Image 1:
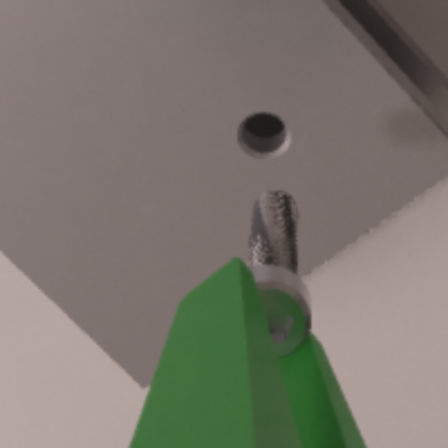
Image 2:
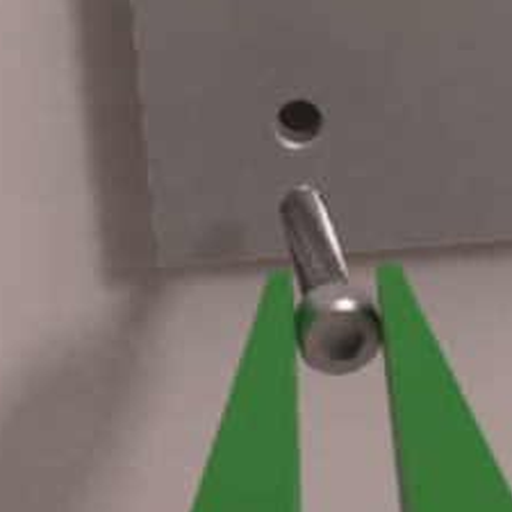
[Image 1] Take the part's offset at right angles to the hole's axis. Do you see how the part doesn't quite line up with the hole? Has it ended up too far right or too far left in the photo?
It's ended up too far right.
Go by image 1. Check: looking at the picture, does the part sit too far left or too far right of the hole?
Too far right
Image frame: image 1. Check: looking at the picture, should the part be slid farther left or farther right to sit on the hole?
Farther left
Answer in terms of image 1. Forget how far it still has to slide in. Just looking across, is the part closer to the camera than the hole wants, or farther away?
closer
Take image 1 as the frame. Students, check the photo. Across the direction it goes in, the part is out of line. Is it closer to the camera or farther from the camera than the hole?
Closer
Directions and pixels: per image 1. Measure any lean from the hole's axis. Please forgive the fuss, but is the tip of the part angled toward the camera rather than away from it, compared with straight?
No
